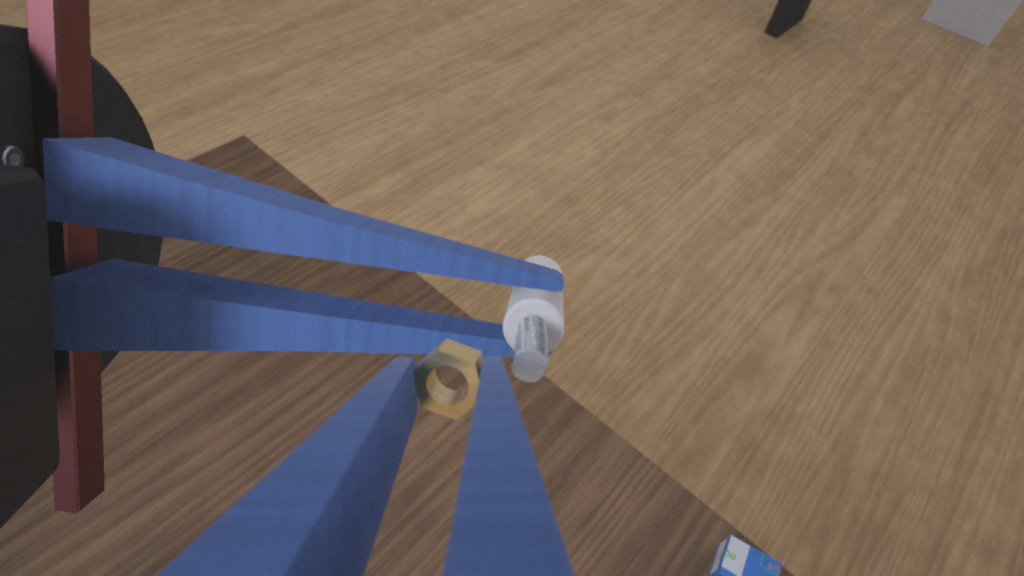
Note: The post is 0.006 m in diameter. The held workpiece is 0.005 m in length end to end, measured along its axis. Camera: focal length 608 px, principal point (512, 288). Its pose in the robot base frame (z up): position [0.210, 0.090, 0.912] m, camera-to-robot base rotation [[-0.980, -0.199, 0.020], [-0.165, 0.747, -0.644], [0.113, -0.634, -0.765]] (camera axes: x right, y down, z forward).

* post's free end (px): (529, 366)
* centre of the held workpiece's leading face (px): (455, 371)
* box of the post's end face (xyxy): [511, 349, 546, 383]
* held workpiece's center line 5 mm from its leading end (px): (447, 385)
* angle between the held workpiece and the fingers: 8 degrees
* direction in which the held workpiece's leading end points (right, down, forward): [0.14, -0.27, 0.95]
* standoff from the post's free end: 5.7 mm
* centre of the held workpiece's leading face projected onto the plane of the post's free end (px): (461, 358)
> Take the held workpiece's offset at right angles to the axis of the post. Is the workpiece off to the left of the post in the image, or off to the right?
It's off to the left.
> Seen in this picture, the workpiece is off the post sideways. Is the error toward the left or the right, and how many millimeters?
Toward the left, 10.9 mm
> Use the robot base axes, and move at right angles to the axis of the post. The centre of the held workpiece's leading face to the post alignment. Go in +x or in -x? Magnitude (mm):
-x, 11.0 mm
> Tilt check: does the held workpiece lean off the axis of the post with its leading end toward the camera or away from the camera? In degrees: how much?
toward, 3 degrees
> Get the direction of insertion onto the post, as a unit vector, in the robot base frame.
[0.00, -0.82, -0.58]
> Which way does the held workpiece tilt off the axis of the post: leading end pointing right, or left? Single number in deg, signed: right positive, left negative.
3
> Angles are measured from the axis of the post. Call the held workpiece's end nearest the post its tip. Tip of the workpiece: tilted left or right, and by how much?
Right by 3°
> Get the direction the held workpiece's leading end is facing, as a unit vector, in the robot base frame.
[-0.06, -0.84, -0.54]
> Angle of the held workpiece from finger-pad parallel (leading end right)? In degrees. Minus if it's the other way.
8
